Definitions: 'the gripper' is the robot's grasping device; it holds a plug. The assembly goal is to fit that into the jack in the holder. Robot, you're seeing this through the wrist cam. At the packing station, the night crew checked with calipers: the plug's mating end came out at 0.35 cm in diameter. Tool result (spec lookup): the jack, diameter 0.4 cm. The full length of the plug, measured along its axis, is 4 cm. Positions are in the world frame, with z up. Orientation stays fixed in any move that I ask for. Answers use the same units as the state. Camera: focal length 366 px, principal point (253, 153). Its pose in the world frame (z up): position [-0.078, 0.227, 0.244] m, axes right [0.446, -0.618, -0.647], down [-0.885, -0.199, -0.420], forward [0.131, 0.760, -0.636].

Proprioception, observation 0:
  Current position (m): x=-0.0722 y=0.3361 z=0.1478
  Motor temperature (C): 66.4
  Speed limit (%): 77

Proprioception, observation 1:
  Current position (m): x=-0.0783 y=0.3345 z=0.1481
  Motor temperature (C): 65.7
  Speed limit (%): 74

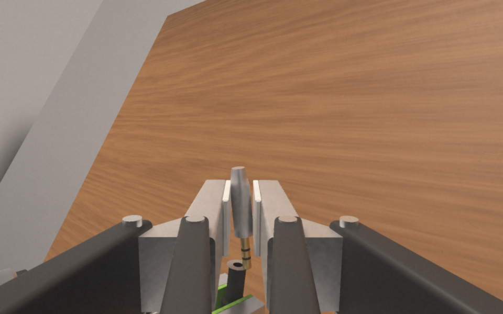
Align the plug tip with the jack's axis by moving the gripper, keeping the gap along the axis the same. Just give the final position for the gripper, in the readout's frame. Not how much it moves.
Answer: x=-0.0788 y=0.3390 z=0.1492
